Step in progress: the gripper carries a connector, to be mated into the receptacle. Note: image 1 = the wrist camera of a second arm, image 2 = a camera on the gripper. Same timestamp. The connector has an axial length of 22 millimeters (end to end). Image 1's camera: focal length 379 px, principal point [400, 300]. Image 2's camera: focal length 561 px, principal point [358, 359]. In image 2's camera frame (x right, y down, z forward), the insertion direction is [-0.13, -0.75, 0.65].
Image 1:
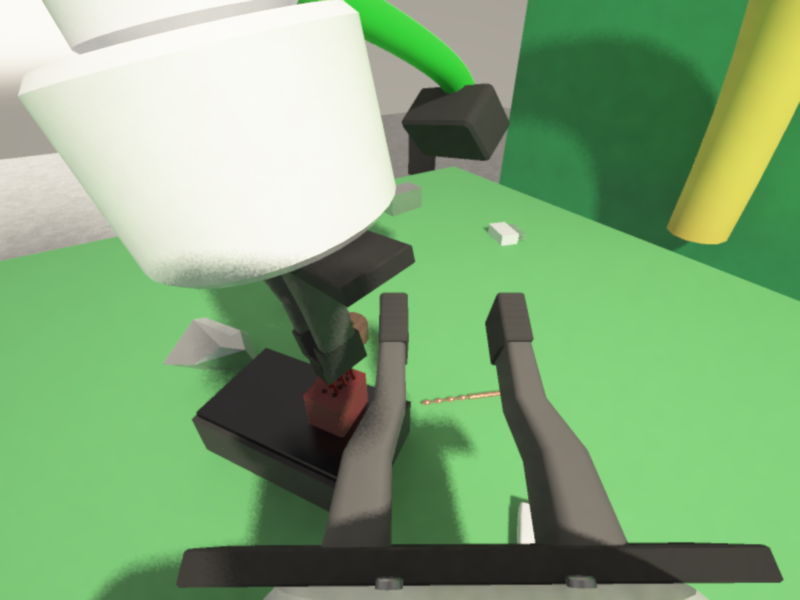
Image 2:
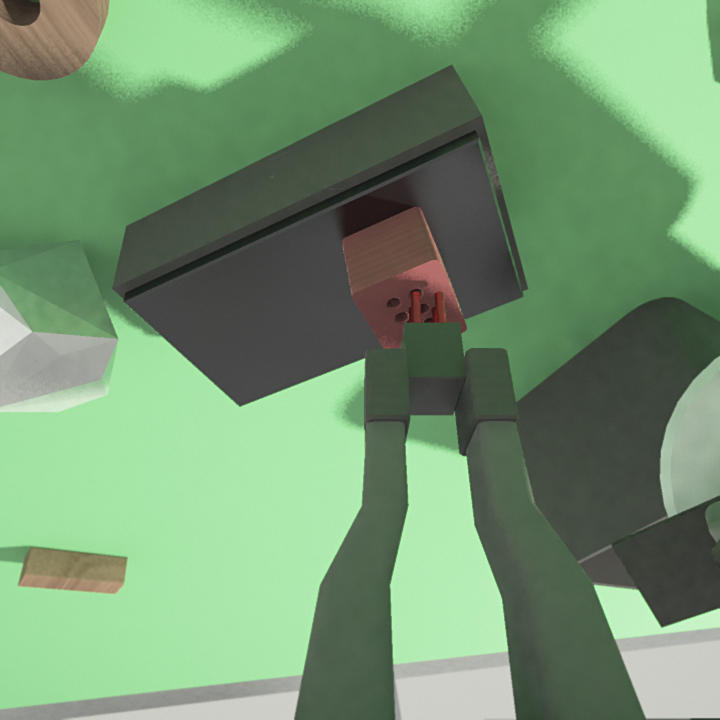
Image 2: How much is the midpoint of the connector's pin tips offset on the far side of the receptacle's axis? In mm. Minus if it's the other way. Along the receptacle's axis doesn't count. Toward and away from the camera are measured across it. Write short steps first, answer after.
Image 2: tip at [424, 308], receptacle at [412, 313]
Image 1: tip at [342, 382], receptacle at [335, 384]
Let g be the gap along the axis, d the offset away from image 2's camera, and s the offset to the right in image 2
s ≈ 2.8 mm
In image 2 it looks -0.3 mm out along the axis: 0.72 g + 0.69 d - 0.01 s = -0.3
In image 1 it looks 0.5 mm out along the axis: 0.67 g - 0.52 d - 0.53 s = 0.5
Solving: g = 1.5 mm, d = -1.9 mm
Final answer: -1.9
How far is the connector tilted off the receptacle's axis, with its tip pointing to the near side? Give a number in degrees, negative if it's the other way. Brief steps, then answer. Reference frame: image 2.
Tip at [424, 308]
20 mm back along its center line: [431, 388]
If it were straight, that would be at [445, 378]
The difference has a component of 7.0 px to the far side
At about 2.96 px/mm, that's 7.0 / 2.96 = 2.4 mm
Its tail end leans asin(2.4 / 20) = 7° that way, so its tip points to the near side
Final answer: +7
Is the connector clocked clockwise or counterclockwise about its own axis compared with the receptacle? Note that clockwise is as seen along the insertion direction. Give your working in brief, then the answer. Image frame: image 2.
Across its tip, its midline runs from [409, 308] to [439, 308]
Matched to the receptacle, that would run from [410, 312] to [438, 305]
So it's rolled about 23° clockwise
Final answer: Clockwise
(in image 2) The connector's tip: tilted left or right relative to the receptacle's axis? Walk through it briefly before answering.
Tip at [424, 308]
20 mm back along its center line: [431, 388]
If it were straight, that would be at [445, 378]
The difference has a component of 16.8 px left
At about 5.05 px/mm, that's 16.8 / 5.05 = 3.3 mm
Its tail end leans asin(3.3 / 20) = 9° that way, so its tip points right
Final answer: Right
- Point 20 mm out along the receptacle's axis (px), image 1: [331, 353]
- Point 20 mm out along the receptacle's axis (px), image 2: [431, 382]
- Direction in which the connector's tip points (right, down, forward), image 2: [-0.01, -0.85, 0.52]
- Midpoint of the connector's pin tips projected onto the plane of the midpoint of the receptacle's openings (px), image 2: [423, 304]
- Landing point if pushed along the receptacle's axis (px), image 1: [342, 384]
